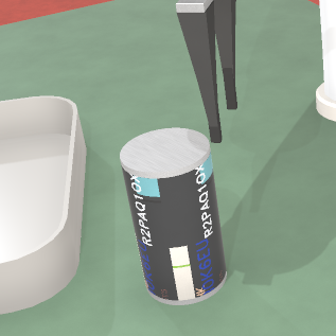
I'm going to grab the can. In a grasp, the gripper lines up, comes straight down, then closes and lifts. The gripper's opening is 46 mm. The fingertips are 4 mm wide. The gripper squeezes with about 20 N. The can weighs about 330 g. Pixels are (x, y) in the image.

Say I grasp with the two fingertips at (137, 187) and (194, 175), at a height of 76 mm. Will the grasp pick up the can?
No.
